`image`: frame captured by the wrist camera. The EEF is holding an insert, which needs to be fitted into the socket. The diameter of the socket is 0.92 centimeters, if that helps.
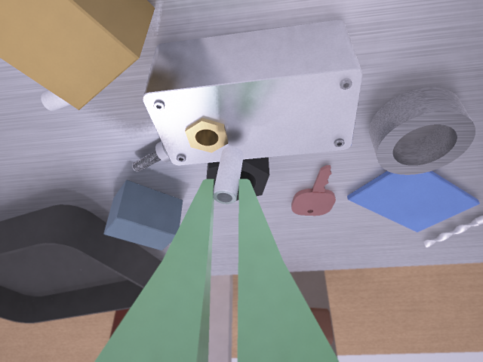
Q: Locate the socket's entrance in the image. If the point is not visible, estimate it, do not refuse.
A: [206, 137]
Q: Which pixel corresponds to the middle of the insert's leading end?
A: [232, 154]
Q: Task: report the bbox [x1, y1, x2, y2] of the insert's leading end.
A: [221, 146, 243, 161]
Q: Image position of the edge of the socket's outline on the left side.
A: [195, 137]
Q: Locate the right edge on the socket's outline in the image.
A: [218, 138]
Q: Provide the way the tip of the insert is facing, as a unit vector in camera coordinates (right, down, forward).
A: [0.12, -0.78, 0.62]
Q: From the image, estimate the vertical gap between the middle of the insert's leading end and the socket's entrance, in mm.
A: 3 mm
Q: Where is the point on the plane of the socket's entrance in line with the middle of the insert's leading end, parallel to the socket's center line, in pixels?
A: [232, 148]
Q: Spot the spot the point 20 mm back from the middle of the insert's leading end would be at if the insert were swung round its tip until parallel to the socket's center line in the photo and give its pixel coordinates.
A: [231, 194]
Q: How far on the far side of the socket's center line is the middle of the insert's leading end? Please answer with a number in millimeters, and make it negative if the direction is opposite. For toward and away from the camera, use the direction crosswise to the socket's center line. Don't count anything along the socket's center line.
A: 5
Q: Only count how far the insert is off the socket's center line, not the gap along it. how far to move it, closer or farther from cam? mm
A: closer, 5 mm
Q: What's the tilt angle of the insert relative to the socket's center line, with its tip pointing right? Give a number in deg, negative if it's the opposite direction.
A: 7
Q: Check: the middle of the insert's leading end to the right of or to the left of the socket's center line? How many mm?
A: Right, 11 mm
